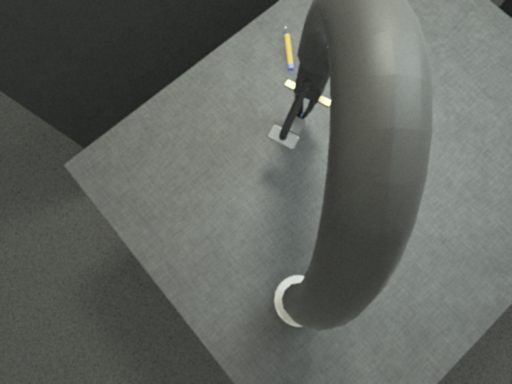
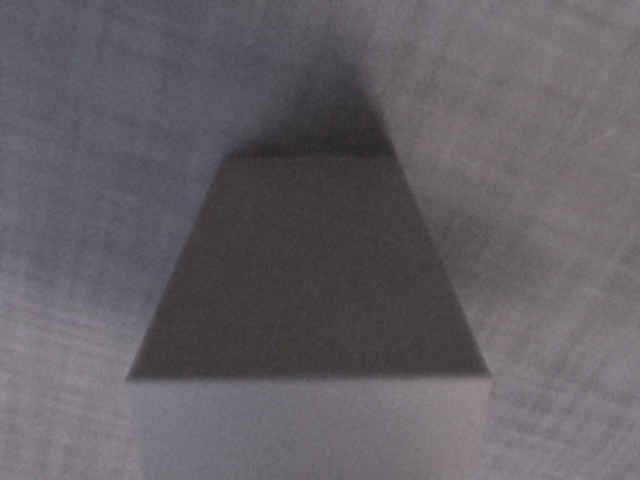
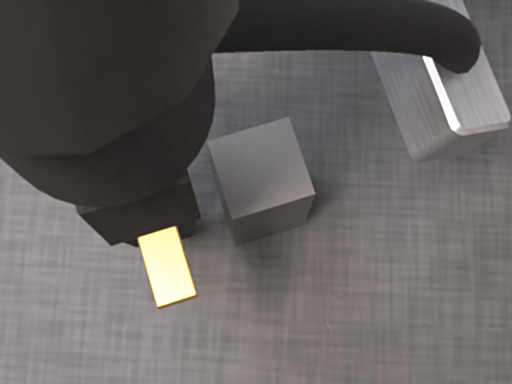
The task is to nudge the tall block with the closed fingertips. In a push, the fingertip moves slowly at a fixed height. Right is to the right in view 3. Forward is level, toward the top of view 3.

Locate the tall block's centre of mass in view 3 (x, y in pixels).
[259, 187]
